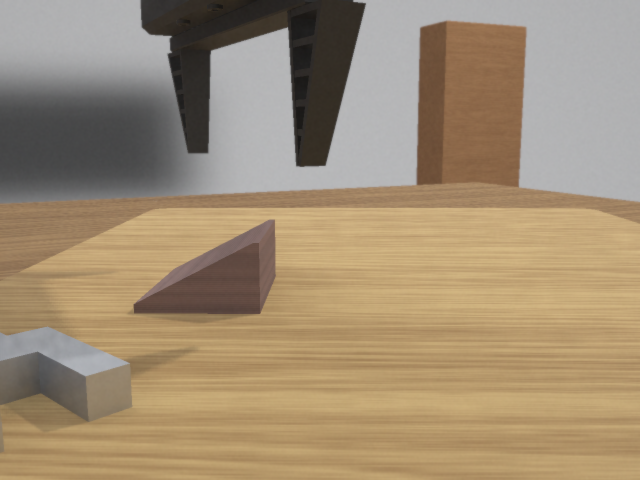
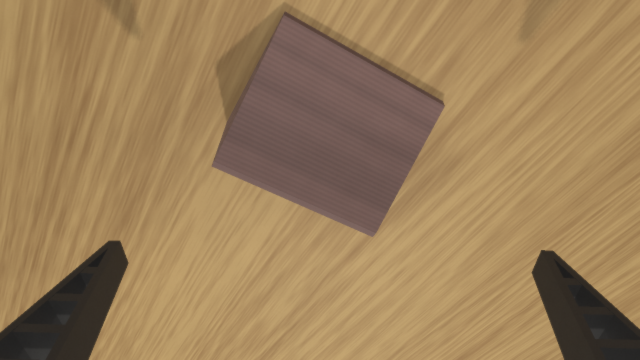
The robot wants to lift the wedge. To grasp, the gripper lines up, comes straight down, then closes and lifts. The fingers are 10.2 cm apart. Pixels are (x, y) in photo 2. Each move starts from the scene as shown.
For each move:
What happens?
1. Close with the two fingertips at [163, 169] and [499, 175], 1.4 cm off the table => It slips out of the fingers as they lift.
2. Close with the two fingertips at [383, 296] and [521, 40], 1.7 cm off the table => The fingers miss it, and close on air.
